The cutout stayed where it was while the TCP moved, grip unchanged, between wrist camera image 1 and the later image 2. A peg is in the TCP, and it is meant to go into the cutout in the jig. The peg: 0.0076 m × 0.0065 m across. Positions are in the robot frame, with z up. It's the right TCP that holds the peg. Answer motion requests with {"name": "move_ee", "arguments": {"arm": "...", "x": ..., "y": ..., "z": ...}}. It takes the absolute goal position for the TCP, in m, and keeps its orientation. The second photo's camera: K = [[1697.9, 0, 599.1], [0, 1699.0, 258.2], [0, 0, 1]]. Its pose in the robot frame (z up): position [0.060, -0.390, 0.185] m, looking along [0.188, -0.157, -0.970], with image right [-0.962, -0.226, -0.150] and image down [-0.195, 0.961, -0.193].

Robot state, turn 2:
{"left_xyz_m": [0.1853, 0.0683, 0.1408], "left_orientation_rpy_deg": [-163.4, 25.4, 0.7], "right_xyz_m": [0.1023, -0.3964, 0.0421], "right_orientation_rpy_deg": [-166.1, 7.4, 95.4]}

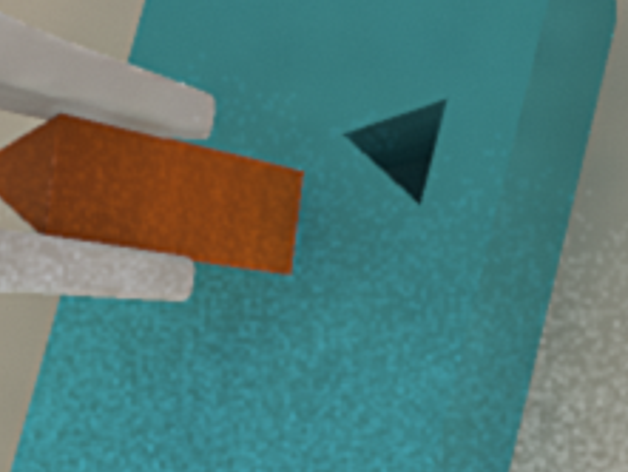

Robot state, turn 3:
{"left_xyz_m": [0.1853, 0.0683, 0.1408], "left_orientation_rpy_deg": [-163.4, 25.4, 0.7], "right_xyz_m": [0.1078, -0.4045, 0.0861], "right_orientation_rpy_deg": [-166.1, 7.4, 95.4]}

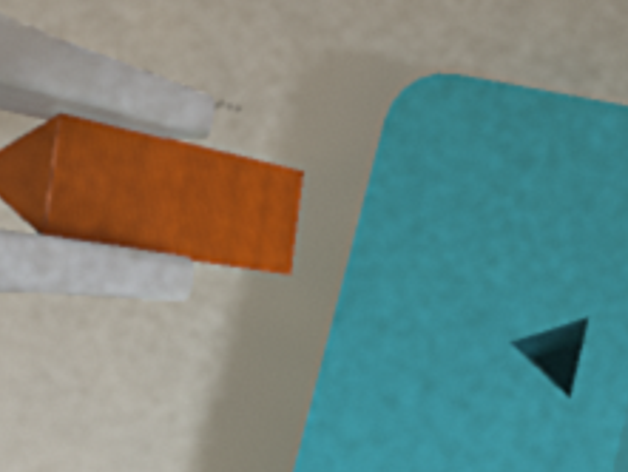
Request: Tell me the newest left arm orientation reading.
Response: [-163.4, 25.4, 0.7]
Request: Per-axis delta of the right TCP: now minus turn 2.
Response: [0.0055, -0.0081, 0.0440]
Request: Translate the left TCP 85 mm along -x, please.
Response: {"name": "move_ee", "arguments": {"arm": "left", "x": 0.1003, "y": 0.0683, "z": 0.1408}}
